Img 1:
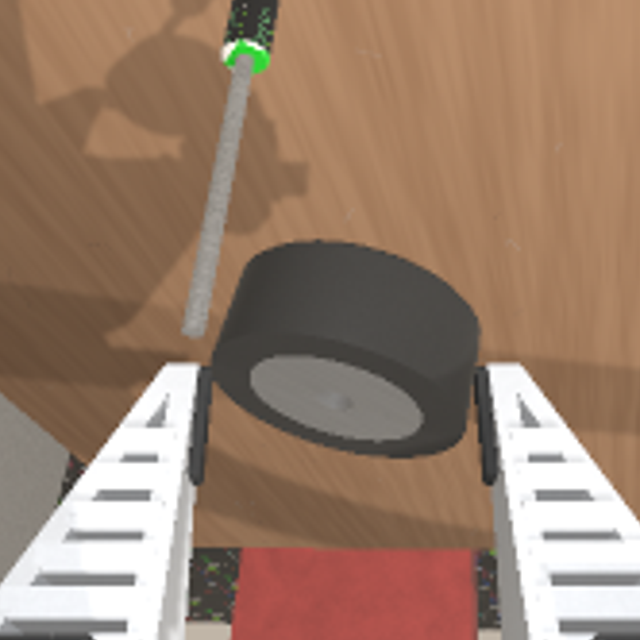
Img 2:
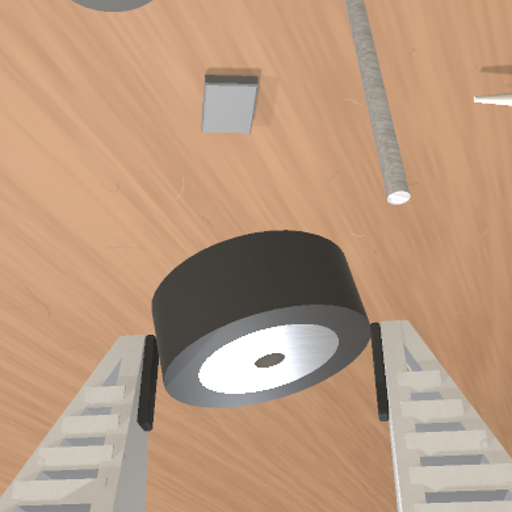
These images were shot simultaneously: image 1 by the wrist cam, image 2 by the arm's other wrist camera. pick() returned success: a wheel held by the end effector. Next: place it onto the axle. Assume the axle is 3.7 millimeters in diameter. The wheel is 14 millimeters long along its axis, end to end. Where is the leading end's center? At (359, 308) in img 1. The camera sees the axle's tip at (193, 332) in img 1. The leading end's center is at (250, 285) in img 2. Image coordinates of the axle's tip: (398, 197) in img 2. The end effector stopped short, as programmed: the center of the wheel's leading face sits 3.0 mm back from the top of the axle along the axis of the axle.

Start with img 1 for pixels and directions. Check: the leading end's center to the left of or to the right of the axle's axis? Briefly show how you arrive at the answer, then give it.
Leading end at (359, 308), axle at (193, 332)
Gap along the axis ≈ 3.0 mm
Pushed straight on, it lands at (360, 289)
Its miss has a component of 160.0 px right
Scale that way ≈ 6.54 px/mm
Offset = 160.0 / 6.54 = 24.5 mm
Answer: Right

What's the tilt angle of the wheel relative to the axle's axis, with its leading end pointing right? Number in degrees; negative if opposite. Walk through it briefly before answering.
Leading end at (359, 308)
10 mm back along its center line: (342, 372)
If it were straight, that would be at (355, 374)
The difference has a component of 12.7 px left
At about 7.32 px/mm, that's 12.7 / 7.32 = 1.7 mm
Its back end leans asin(1.7 / 10) = 10° that way, so its leading end points right
Answer: 10

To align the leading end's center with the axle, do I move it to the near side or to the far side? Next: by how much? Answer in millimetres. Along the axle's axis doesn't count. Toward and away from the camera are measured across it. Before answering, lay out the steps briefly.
Img 1: leading end at (359, 308), axle at (193, 332)
Img 2: leading end at (250, 285), axle at (398, 197)
Let g be the gap along the axis, d the offset away from img 1's camera, and s the offset to the right in img 1
s ≈ 24.4 mm
In img 1 it looks -6.9 mm out along the axis: 0.9 g + 0.43 d - 0.04 s = -6.9
In img 2 it looks 9.9 mm out along the axis: 0.84 g - 0.53 d - 0.14 s = 9.9
Solving: g = 3.1 mm, d = -20.2 mm
Answer: Far side, 20.2 mm
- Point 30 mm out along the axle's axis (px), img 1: (155, 529)
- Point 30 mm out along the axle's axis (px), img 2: (440, 382)
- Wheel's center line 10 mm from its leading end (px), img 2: (263, 337)
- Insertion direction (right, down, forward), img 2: [-0.07, -0.76, 0.65]
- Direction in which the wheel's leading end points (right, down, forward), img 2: [-0.24, -0.73, 0.64]
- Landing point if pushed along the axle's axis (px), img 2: (249, 270)

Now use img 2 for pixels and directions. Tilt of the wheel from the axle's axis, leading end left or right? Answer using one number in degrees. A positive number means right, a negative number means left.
-10

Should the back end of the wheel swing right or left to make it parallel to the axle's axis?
Left
